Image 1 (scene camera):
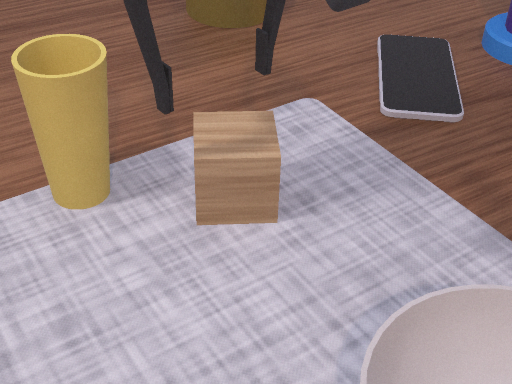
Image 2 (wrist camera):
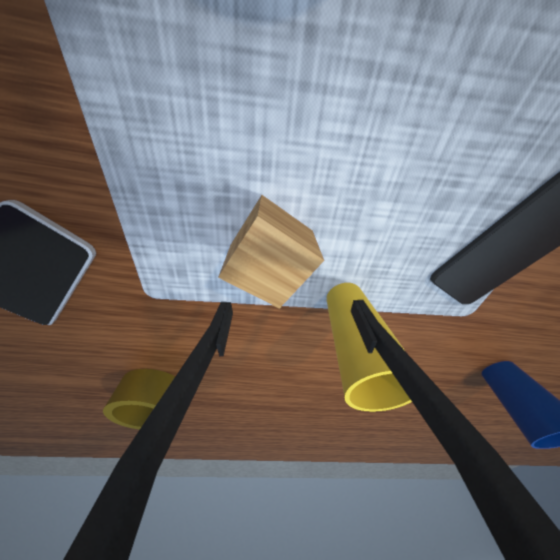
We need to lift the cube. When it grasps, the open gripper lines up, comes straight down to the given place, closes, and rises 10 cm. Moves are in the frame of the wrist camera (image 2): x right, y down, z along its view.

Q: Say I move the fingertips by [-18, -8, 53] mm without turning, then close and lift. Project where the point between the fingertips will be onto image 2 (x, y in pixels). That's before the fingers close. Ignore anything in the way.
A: [267, 289]

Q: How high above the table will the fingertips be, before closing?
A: 49 mm

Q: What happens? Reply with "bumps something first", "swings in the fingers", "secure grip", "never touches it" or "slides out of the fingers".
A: slides out of the fingers
